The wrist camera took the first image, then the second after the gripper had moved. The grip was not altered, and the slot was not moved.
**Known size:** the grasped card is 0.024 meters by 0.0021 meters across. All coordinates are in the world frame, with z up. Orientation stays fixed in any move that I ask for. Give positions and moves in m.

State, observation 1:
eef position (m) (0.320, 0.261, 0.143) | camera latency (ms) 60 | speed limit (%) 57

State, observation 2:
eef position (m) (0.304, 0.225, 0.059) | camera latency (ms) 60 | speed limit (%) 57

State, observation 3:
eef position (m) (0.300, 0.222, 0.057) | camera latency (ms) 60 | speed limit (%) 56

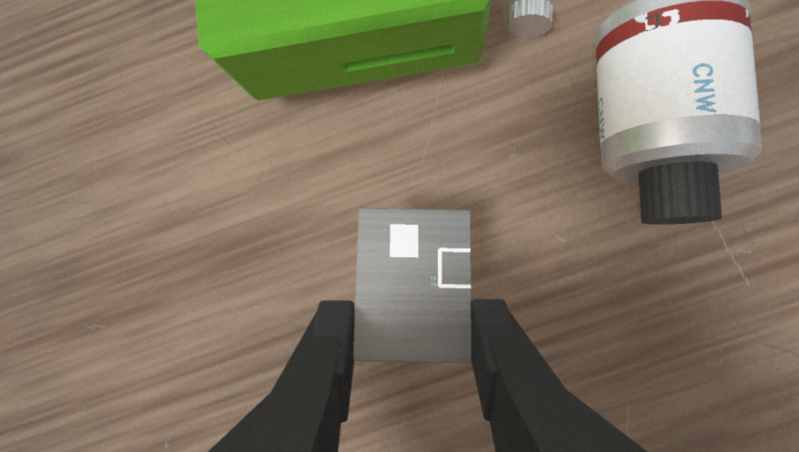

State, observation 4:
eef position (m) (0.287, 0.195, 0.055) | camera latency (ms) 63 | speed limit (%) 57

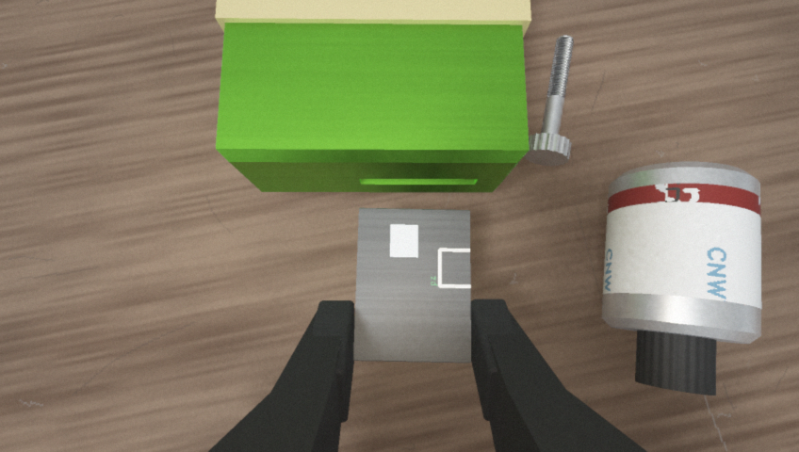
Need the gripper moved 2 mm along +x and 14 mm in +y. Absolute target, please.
(0.289, 0.209, 0.055)

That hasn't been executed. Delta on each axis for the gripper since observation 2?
(-0.017, -0.030, -0.004)
